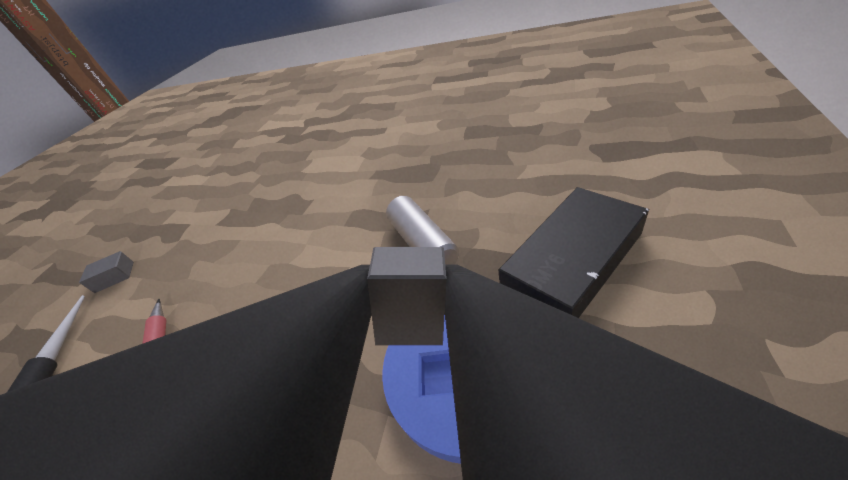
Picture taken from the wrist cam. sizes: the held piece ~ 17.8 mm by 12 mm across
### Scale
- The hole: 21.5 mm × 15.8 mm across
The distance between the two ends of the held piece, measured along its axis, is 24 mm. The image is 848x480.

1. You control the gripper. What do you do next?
Swing the held piece's tail end 14.9° left and 5.2° toward the camera, pivoting on its bottom. Shift the held piece 6 mm right and 7 mm away from the camera. Then guide it straight in.
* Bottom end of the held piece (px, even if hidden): (409, 329)
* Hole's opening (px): (448, 371)
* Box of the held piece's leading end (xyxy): [378, 314, 440, 344]
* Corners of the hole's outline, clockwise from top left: (420, 355), (473, 348), (478, 388), (421, 394)
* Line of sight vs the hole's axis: 26.0°
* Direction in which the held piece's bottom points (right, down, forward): [0.00, 0.81, 0.58]
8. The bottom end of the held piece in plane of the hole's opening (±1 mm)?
No
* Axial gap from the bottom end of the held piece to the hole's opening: 47 mm
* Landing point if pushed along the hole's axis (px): (440, 394)
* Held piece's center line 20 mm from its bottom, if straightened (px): (389, 285)
